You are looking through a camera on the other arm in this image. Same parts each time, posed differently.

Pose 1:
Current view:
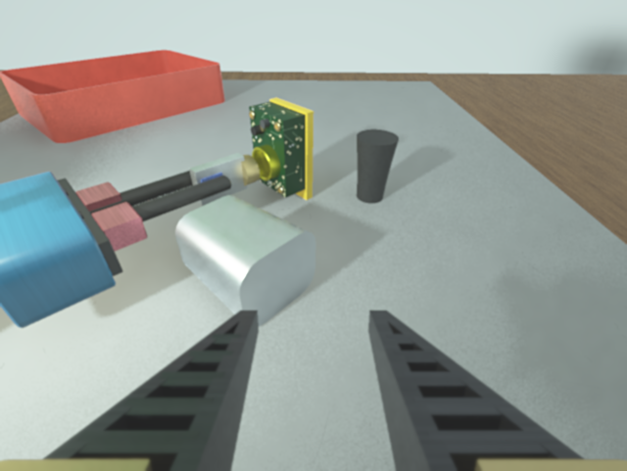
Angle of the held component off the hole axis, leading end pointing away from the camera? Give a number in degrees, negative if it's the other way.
0

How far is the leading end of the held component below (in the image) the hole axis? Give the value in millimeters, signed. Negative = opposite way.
0.0

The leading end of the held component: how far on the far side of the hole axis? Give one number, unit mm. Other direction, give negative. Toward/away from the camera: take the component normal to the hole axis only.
0.0
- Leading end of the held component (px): (251, 167)

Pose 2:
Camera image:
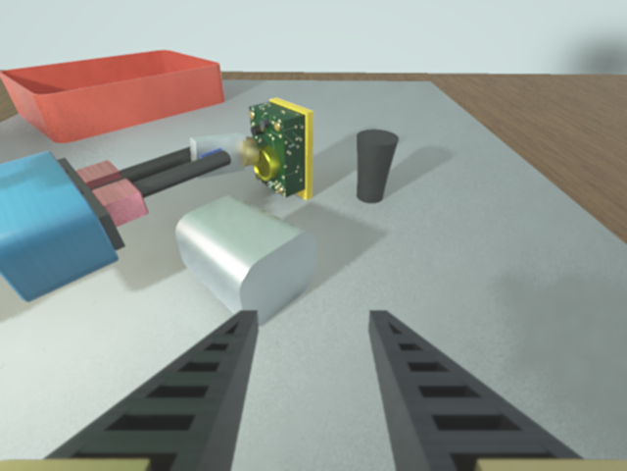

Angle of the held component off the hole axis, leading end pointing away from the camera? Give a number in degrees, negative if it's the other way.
+4

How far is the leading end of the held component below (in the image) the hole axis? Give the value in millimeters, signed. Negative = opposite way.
-12.9

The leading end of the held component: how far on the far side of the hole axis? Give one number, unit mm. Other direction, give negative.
-0.2
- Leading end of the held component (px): (251, 150)

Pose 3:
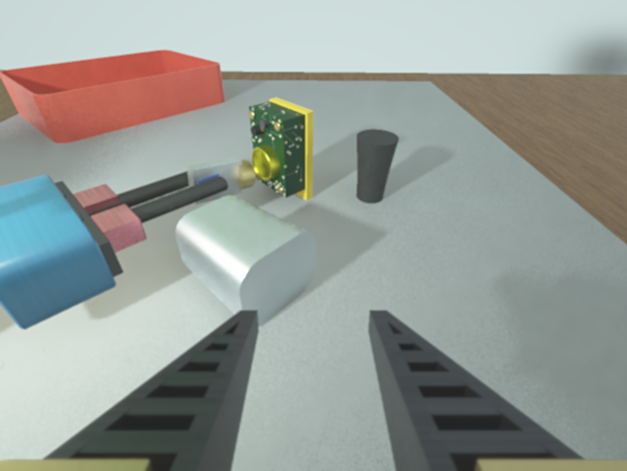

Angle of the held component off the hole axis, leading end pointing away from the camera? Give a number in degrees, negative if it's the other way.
+3

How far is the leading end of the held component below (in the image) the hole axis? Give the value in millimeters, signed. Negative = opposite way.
+3.1

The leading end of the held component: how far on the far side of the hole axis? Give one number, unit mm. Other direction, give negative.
+6.4
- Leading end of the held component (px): (248, 173)

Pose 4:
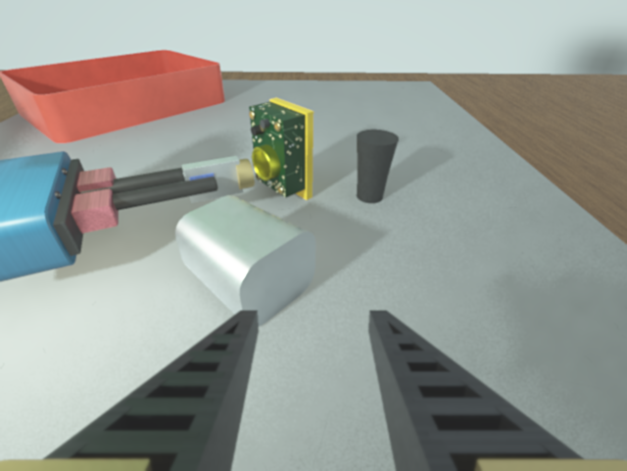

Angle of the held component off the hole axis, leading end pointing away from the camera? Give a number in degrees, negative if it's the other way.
-16

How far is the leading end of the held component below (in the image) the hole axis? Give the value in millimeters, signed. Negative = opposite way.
+3.1

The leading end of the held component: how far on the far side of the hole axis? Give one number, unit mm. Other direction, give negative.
-5.0
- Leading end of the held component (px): (250, 172)

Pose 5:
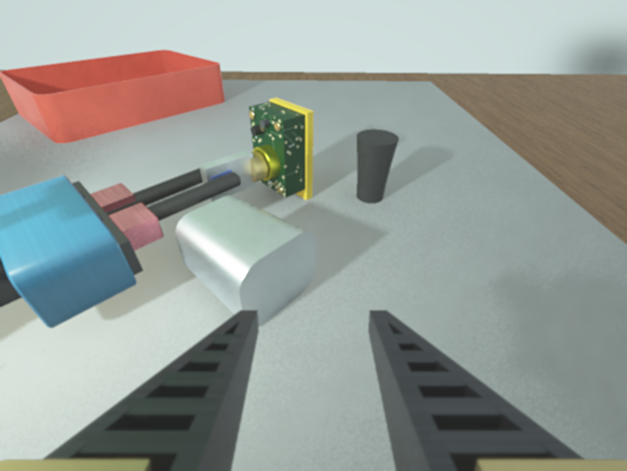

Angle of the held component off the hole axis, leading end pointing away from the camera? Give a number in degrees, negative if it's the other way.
0

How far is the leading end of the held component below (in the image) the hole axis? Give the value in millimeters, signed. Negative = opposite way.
0.0

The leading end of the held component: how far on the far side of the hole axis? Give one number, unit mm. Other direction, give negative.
0.0
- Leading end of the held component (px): (259, 165)

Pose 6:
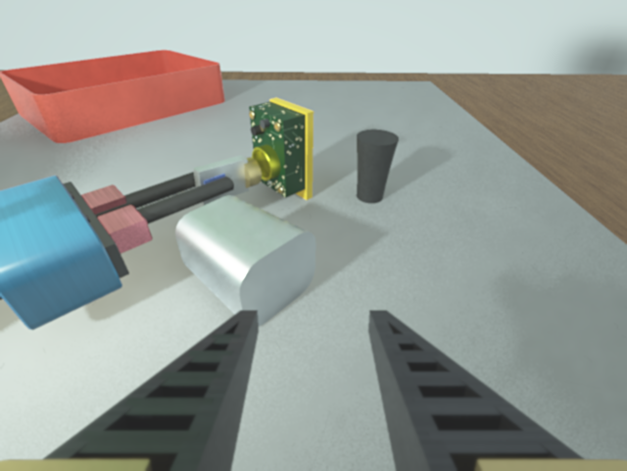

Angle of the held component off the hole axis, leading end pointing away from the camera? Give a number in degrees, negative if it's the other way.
+2

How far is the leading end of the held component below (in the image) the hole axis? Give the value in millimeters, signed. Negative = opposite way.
+2.7

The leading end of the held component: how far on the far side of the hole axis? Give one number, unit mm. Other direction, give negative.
+2.4
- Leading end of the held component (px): (253, 170)

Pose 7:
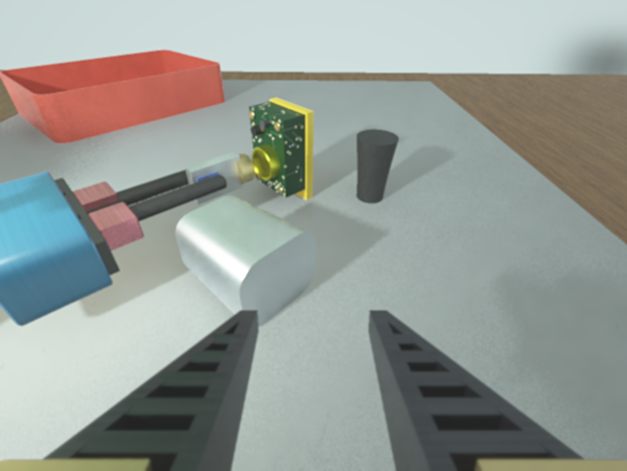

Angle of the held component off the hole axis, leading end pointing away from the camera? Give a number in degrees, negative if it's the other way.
0

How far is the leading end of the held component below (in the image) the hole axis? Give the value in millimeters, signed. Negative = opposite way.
-2.1

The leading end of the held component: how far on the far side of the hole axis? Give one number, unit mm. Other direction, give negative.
+4.8
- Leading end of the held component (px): (247, 166)
